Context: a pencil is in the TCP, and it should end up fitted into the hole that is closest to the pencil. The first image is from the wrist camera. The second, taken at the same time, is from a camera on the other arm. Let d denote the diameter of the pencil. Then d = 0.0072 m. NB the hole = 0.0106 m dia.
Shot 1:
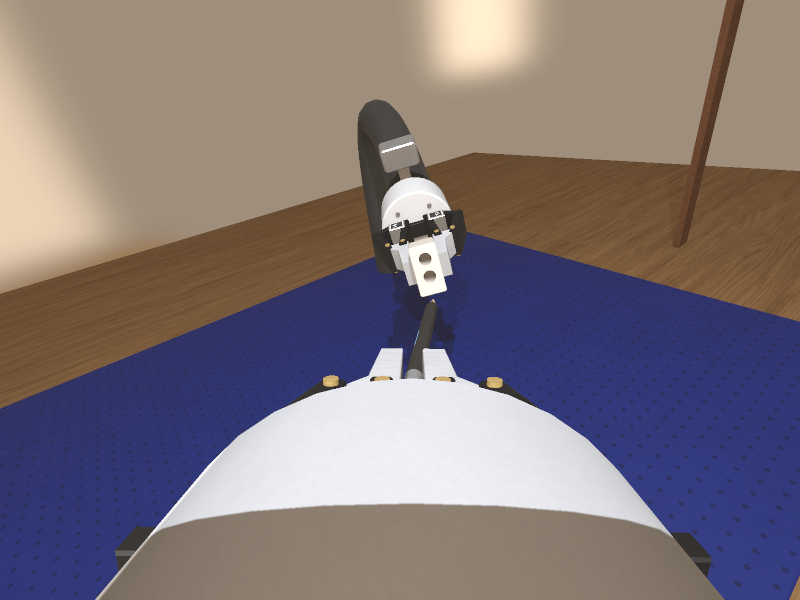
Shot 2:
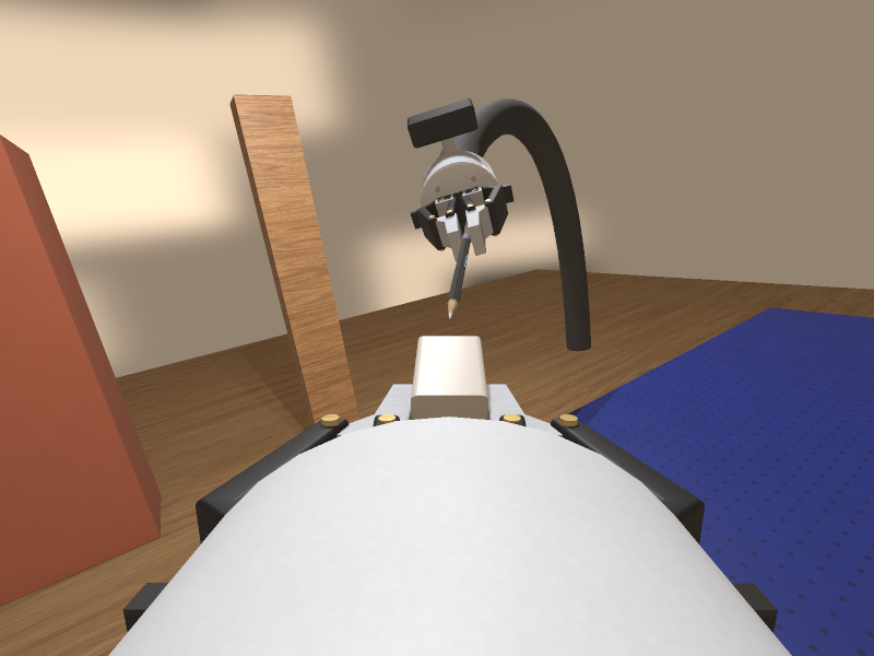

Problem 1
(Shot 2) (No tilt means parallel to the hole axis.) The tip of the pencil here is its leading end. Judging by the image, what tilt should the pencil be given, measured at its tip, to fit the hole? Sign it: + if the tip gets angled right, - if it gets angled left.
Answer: 6°

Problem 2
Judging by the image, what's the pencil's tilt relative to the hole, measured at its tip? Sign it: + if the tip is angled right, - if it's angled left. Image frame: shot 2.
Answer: -6°

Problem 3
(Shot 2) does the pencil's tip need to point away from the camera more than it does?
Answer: no

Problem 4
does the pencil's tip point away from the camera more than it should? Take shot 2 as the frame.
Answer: yes

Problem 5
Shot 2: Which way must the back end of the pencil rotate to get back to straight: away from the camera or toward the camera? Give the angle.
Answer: Away from the camera, 2°

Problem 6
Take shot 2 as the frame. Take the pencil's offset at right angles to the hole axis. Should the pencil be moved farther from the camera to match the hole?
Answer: No
